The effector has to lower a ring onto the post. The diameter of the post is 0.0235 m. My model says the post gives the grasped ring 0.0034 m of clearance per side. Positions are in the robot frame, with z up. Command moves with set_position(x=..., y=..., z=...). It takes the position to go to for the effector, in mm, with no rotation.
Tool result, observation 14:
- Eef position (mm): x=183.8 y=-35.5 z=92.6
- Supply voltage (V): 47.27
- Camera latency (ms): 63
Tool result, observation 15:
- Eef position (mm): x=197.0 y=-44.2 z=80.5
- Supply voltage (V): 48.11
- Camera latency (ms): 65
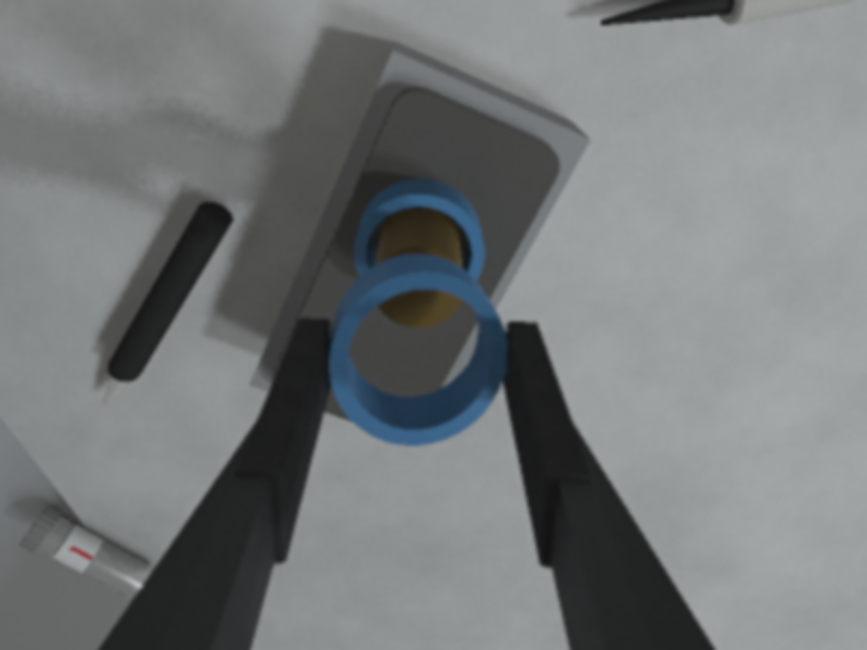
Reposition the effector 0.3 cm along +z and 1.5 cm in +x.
set_position(x=212.0, y=-44.2, z=83.5)

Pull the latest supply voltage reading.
48.11 V

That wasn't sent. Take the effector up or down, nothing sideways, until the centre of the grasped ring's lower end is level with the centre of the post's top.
set_position(x=197.0, y=-44.2, z=66.3)
